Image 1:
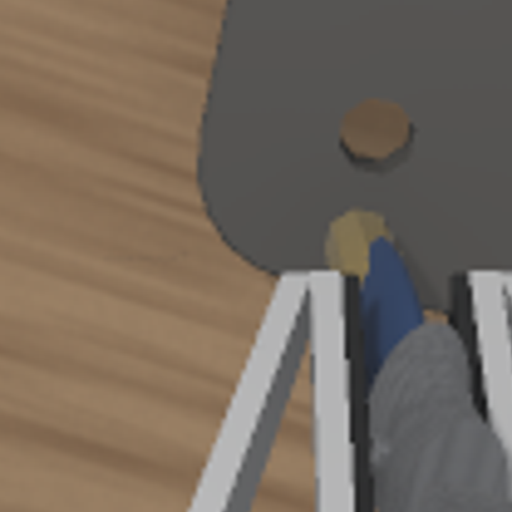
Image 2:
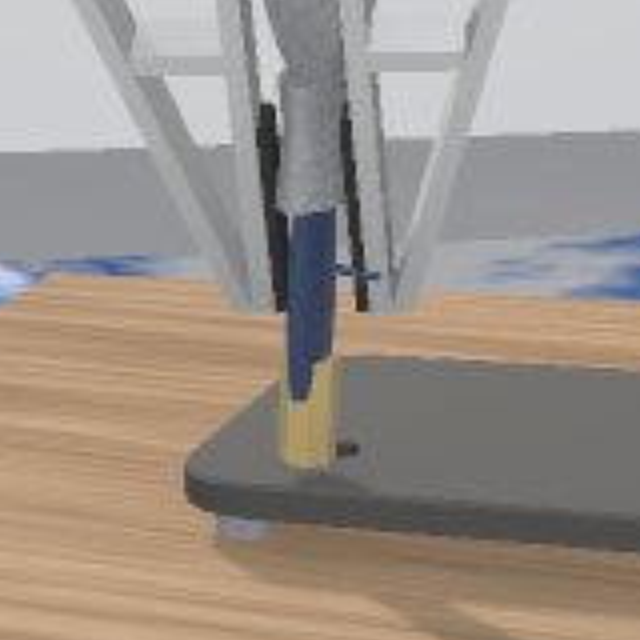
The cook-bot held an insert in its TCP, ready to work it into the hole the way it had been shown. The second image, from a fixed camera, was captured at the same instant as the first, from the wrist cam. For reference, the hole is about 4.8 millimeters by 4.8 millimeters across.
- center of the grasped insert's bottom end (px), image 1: (358, 241)
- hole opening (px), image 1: (376, 136)
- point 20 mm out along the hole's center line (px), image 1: (399, 259)
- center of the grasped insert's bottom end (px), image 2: (306, 458)
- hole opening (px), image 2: (331, 449)
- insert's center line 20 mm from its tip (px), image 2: (314, 217)
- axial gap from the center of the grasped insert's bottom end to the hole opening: 1.2 mm
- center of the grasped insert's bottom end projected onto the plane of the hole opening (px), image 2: (307, 473)
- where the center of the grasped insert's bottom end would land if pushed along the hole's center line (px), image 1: (357, 234)

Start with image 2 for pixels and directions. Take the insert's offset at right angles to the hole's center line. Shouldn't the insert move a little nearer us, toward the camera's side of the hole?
No

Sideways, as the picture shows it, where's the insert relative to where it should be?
Too far left

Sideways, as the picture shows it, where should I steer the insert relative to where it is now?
Further right

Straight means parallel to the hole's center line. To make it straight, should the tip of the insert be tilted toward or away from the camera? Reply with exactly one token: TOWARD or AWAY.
TOWARD

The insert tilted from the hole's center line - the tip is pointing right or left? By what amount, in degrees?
4.5° left
